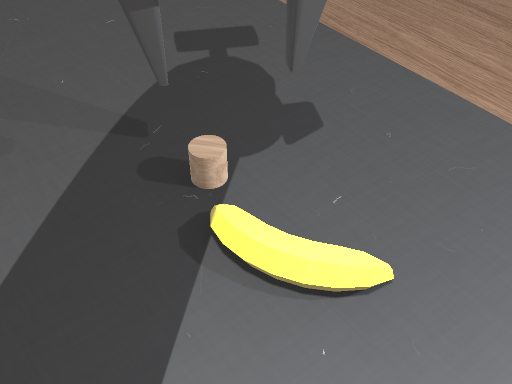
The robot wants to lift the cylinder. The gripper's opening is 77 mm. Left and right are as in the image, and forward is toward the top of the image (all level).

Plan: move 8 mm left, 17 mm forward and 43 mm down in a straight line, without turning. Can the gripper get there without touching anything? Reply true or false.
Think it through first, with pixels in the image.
Path of the gripper's tip: (228, 73) to (220, 115)
Height above the table: 74 mm to 31 mm
Nothing is in the way.
Answer: true
